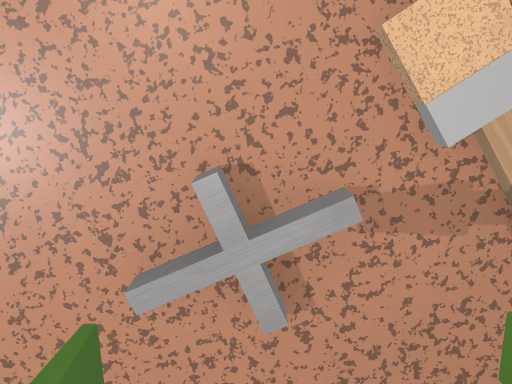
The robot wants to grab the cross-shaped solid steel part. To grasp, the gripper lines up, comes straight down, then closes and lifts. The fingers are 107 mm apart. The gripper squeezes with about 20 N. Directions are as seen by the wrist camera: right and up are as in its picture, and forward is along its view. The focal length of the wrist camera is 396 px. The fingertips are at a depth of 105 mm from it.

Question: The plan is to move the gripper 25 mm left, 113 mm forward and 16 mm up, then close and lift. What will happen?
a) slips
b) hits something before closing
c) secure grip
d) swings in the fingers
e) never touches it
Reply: b

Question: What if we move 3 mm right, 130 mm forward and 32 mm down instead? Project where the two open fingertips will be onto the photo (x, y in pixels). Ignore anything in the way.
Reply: (191, 320) and (371, 315)

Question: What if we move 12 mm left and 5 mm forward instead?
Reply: (65, 351) and (448, 339)

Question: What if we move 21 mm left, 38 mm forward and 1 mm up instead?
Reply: (84, 310) and (379, 302)

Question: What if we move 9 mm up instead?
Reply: (101, 323) and (502, 311)
